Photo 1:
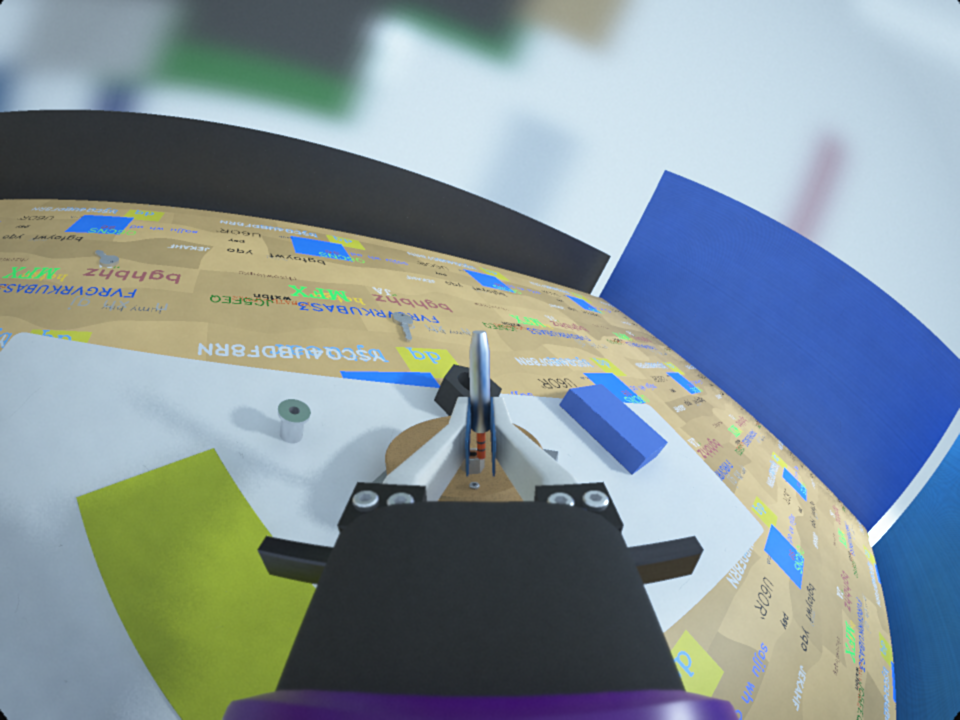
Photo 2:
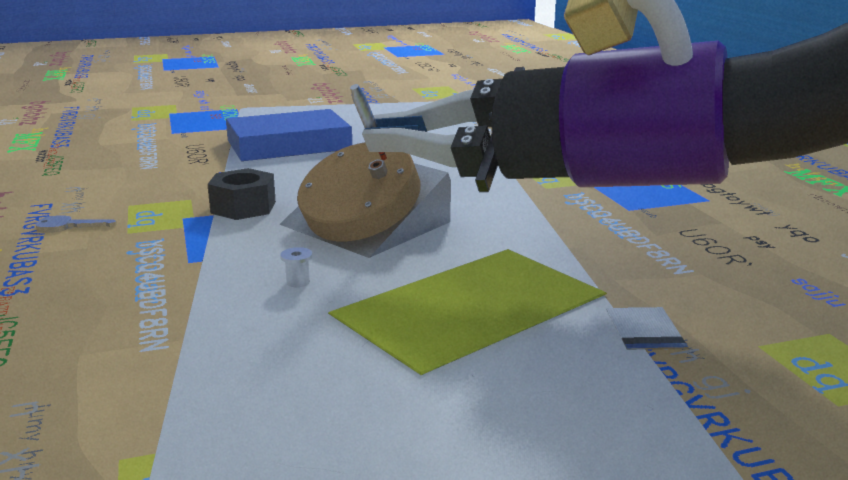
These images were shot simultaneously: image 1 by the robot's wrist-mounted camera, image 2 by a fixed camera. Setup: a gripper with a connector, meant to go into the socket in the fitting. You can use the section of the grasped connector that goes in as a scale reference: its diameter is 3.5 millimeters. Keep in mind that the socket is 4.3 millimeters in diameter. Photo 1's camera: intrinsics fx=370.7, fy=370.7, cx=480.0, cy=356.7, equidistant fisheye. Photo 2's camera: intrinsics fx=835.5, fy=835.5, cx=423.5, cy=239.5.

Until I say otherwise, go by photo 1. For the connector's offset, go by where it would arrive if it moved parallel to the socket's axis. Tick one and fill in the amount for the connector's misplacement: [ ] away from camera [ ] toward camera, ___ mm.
Toward camera, 4.6 mm

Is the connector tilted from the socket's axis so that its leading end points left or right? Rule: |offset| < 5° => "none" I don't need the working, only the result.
none

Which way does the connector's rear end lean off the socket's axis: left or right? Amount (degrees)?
Left, 1°

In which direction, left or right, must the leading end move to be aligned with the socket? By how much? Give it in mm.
Left, 3.7 mm

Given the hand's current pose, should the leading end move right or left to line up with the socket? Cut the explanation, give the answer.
Left

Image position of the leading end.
(481, 458)

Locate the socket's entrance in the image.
(472, 454)

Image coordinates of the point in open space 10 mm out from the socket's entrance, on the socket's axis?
(472, 433)

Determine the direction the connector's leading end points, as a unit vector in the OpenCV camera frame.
[0.02, 0.95, 0.30]

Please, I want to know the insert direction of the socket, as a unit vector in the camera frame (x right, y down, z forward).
[0.00, 0.95, 0.30]

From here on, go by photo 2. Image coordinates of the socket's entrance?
(376, 164)

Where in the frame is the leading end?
(384, 158)

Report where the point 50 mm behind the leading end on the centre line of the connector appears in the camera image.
(356, 91)

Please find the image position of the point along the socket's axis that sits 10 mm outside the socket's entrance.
(370, 151)

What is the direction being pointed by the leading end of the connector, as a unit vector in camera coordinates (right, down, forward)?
[0.28, 0.69, 0.66]

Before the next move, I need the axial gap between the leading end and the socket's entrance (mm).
0.9 mm

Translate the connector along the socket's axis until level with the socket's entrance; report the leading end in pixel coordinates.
(384, 160)

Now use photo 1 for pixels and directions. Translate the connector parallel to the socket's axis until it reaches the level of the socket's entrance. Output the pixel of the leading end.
(481, 459)

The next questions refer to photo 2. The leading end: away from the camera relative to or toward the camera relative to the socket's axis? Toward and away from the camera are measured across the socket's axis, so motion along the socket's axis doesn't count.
Away

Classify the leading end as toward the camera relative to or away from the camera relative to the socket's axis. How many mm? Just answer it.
Away, 0.8 mm
